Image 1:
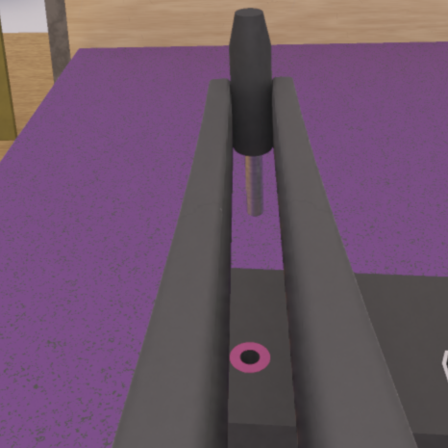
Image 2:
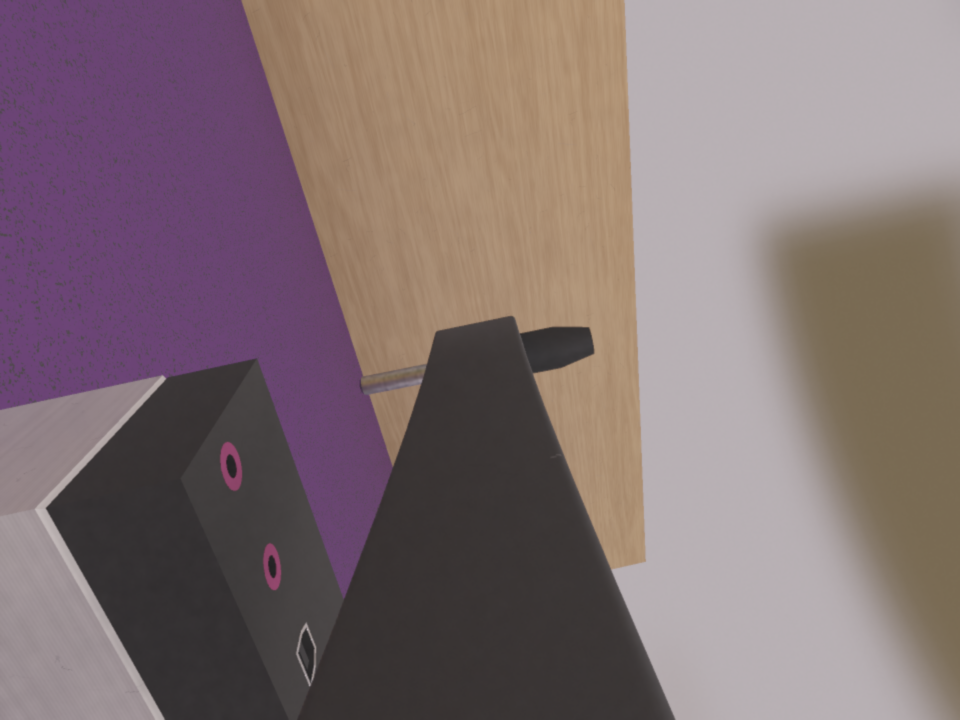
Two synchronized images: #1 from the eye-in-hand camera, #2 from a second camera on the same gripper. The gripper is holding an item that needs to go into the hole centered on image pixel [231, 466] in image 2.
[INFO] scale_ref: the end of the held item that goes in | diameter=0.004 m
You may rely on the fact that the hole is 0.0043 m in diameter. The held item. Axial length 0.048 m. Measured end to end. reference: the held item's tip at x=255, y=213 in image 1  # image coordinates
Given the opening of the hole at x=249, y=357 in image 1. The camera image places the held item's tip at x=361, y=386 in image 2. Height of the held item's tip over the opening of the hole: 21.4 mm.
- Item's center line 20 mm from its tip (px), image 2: x=454, y=367
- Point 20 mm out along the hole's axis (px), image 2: x=344, y=441
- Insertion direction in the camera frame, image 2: [-0.98, 0.21, -0.03]
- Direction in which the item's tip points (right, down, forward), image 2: [-0.98, 0.20, 0.09]
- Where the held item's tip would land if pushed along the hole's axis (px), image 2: x=260, y=408
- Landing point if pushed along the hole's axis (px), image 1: x=254, y=289
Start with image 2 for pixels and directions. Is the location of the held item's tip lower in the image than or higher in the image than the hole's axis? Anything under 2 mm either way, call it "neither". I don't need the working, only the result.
Higher
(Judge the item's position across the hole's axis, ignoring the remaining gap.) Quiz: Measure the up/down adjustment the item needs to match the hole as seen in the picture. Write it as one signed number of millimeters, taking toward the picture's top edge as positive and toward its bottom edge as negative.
-9.6 mm
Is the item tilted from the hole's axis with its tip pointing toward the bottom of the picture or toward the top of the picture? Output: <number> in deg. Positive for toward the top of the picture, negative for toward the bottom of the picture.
1
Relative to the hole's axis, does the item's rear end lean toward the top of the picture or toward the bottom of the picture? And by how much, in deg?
1° down
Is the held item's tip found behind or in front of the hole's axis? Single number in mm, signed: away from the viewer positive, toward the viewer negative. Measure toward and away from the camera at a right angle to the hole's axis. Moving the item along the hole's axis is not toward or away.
20.3
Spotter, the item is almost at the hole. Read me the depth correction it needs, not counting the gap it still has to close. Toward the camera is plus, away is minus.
+20.3 mm
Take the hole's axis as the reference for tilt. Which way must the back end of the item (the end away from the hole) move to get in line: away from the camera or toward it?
Away from the camera
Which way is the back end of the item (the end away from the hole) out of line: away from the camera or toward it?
Toward it
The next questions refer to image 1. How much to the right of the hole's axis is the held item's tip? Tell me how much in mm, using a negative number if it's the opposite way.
0.9
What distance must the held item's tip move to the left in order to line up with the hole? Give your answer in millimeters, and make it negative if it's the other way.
0.9
